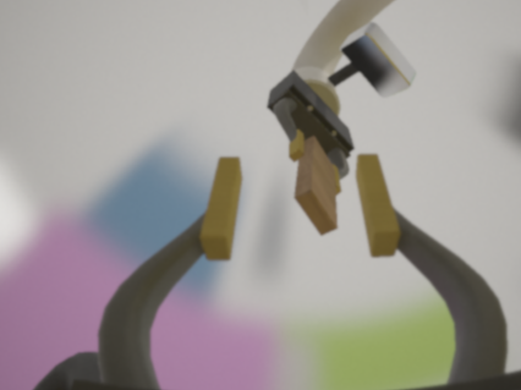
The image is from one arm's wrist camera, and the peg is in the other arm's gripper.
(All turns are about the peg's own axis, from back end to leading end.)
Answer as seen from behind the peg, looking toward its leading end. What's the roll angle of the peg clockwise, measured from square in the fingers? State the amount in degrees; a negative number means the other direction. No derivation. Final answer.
-12
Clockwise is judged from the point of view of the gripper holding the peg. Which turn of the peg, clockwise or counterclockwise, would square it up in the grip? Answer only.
Clockwise
